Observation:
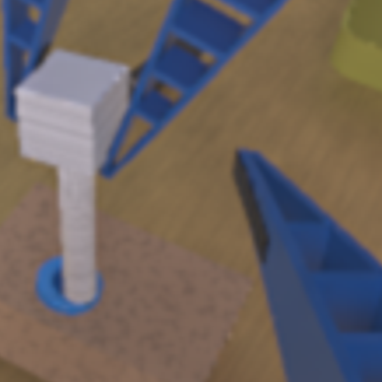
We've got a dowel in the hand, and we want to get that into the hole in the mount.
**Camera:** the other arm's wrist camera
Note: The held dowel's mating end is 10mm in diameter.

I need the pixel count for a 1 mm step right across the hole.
3.0
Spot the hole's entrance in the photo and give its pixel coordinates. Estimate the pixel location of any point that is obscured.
(69, 280)
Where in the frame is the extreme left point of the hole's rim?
(52, 276)
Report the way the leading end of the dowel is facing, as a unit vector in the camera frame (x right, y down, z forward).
[0.06, 0.85, 0.53]
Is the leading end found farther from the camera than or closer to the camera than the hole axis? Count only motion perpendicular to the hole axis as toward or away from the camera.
Closer
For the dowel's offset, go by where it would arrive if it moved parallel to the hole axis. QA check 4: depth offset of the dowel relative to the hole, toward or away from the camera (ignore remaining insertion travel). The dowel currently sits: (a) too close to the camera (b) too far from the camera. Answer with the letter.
a
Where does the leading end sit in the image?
(80, 294)
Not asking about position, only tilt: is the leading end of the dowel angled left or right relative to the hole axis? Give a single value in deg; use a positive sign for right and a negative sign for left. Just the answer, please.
10
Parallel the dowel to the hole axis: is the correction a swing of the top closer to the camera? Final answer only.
Yes
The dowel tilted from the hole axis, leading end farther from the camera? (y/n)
No
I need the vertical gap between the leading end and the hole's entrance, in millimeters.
2.6 mm
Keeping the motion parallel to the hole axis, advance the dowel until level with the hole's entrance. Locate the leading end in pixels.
(79, 299)
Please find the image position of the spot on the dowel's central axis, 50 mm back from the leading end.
(76, 175)
